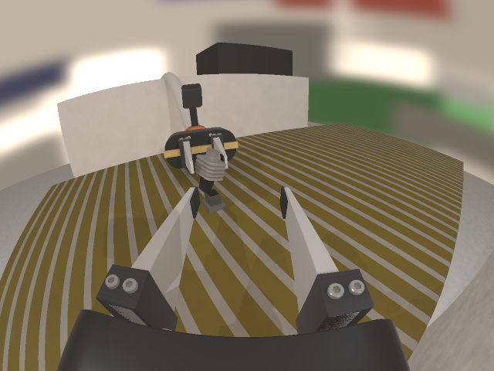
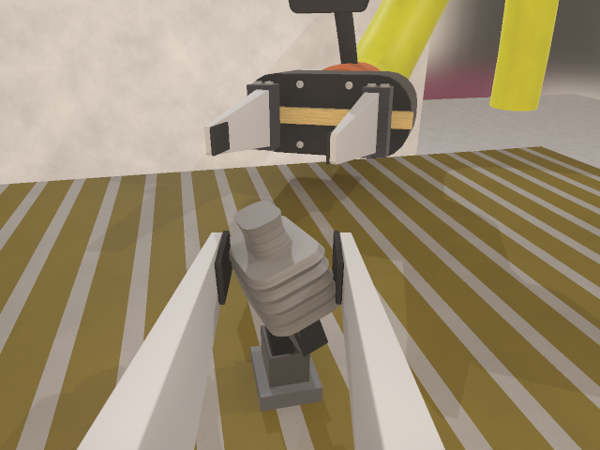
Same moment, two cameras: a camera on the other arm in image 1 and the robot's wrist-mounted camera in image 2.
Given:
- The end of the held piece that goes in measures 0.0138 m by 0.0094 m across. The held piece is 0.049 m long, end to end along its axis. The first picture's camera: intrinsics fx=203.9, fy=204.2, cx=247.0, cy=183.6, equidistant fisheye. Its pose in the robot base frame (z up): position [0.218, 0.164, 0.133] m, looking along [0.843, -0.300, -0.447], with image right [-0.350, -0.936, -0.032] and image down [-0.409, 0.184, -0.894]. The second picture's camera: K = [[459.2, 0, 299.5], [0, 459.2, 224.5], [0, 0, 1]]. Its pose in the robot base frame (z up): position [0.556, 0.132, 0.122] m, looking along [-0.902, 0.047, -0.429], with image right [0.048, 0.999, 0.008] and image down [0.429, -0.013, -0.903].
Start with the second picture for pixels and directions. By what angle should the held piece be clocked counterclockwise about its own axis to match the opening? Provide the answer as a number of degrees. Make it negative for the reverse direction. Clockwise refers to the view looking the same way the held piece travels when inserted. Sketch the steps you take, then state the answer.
Across its tip, its midline runs from x=296, y=346 to x=318, y=332
Matched to the opening, that would run from x=295, y=344 to x=319, y=334
So it's rolled about 12° counterclockwise
So: -12
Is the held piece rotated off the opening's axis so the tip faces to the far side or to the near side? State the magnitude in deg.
3 degrees to the far side
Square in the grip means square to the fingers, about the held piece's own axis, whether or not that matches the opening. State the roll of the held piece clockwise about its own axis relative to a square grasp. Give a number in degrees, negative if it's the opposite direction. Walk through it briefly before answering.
Across its tip, its midline runs from x=296, y=346 to x=318, y=332
Square in the fingers, that would run from x=294, y=342 to x=320, y=336
So it's rolled about 25° counterclockwise
So: -25
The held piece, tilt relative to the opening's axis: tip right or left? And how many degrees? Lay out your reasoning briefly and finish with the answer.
Tip at x=307, y=339
30 mm back along its center line: x=278, y=268
If it were straight, that would be at x=309, y=261
The difference has a component of 30.5 px left
At about 3.26 px/mm, that's 30.5 / 3.26 = 9.4 mm
Its top leans asin(9.4 / 30) = 18° that way, so its tip points right
So: 18 degrees right
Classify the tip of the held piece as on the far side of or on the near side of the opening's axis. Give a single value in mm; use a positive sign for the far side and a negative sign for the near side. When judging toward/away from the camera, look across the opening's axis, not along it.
-3.9
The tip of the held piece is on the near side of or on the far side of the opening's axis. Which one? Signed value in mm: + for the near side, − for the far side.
3.9
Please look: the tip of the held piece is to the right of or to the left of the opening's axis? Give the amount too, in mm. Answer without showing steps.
7.9 mm right
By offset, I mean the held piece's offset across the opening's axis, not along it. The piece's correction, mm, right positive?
-7.9 mm
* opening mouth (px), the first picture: x=212, y=192
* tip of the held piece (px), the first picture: x=204, y=190
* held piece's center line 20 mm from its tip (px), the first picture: x=207, y=174
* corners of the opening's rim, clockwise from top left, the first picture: x=206, y=191, x=213, y=189, x=218, y=194, x=210, y=196
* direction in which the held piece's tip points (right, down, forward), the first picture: [-0.25, 0.92, 0.30]
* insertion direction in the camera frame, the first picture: [0.03, 0.89, 0.45]
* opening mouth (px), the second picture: x=284, y=338
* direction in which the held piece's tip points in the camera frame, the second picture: [0.30, 0.84, 0.45]
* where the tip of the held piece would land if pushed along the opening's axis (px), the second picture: x=307, y=346
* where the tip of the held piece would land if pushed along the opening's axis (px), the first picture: x=205, y=192
